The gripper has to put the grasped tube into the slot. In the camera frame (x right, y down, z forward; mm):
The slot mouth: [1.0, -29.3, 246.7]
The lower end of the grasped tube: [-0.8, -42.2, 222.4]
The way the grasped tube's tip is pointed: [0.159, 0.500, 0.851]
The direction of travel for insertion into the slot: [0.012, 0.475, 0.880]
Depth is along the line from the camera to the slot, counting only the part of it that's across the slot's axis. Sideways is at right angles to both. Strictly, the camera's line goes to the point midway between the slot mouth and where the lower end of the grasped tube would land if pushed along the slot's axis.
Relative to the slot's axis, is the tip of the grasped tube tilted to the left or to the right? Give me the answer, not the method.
right

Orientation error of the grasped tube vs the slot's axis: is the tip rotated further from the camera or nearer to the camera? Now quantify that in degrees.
2° nearer

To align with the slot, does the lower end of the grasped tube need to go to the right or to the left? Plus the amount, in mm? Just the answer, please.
1 mm right
